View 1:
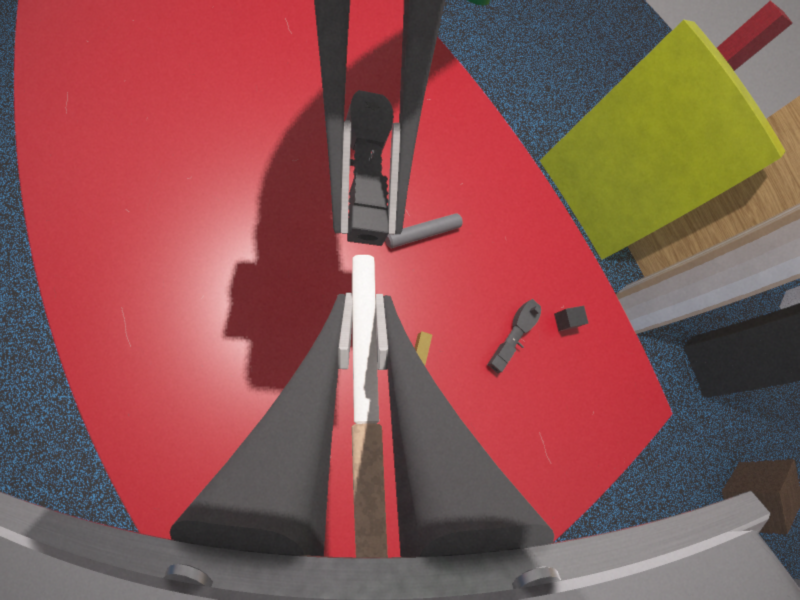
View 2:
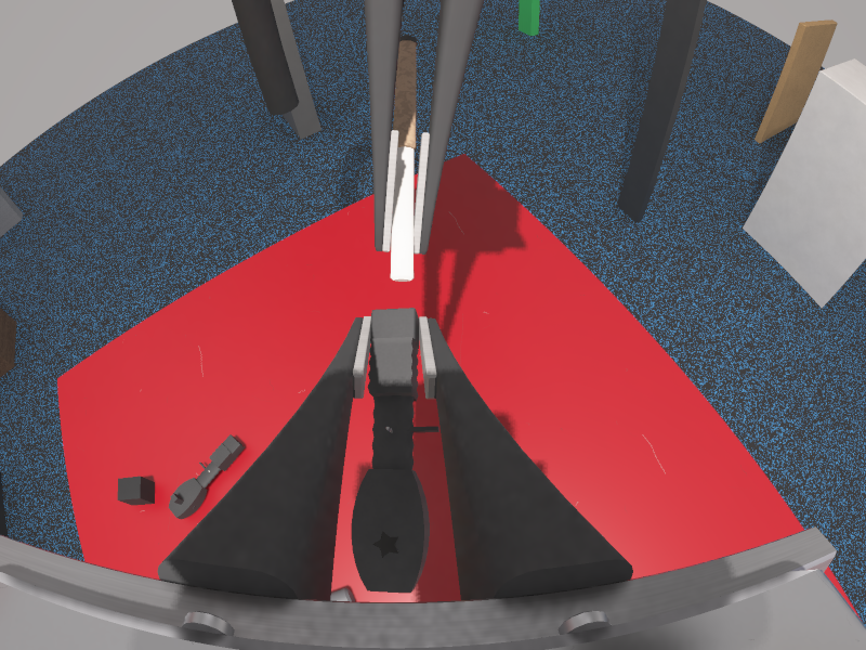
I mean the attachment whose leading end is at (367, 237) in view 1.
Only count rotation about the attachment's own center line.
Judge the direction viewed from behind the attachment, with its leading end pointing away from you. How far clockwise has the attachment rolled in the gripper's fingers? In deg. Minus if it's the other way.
-11

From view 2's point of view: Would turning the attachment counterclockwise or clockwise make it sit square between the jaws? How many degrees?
11° clockwise
